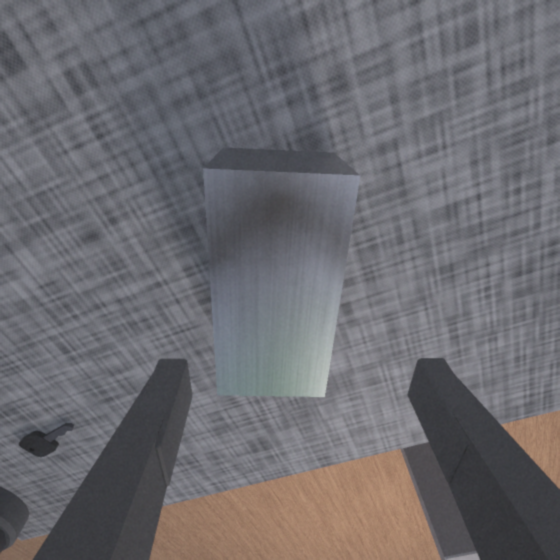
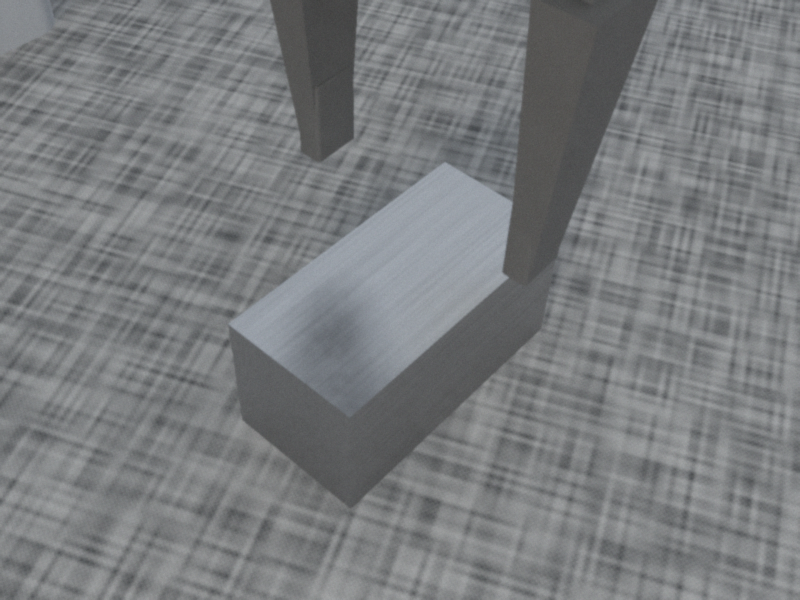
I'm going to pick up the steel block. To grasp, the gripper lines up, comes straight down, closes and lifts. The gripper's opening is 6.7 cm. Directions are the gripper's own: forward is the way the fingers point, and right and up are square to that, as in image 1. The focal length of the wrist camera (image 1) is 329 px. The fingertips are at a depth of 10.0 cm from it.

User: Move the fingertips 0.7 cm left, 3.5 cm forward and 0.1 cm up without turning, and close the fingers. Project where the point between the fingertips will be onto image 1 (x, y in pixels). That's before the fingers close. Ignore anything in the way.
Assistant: (276, 308)

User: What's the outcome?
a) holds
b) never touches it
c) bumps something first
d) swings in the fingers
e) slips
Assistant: b

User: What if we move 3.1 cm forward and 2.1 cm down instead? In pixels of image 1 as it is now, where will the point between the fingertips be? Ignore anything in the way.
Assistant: (293, 360)

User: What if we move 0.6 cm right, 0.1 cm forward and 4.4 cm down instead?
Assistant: (311, 463)
